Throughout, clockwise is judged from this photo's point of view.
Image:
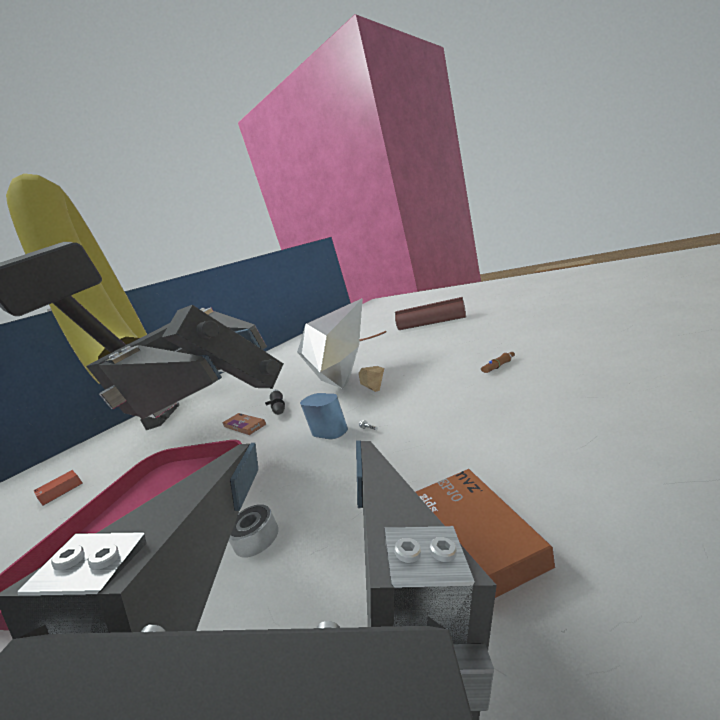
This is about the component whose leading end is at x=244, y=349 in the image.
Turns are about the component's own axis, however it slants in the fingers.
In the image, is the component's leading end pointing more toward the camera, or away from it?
Toward

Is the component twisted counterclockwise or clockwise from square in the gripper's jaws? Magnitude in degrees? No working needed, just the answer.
29° counterclockwise
